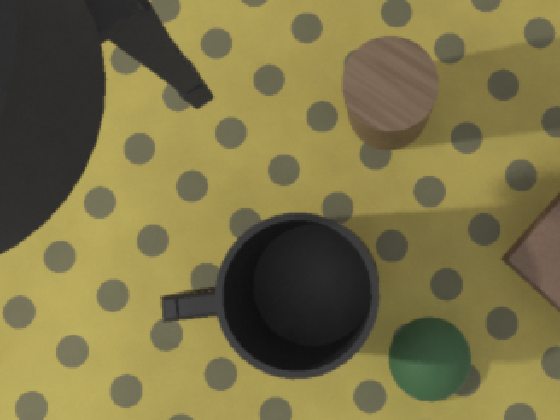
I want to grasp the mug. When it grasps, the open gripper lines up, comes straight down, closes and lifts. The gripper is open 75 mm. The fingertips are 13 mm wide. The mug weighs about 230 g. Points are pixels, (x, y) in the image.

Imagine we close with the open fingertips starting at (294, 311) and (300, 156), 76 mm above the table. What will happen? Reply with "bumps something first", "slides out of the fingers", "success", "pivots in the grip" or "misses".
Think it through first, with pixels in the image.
Way in: clear.
The fingers overlap it by 27 mm from their tips.
Width at the pads: 5 mm
Once gripped, the pads press on it about 10° from head-on.
Weight: about 230 g
Center of mass: (295, 289), 36 mm horizontally from the middle of where it's gripped
The pads can hold that.
Answer: success
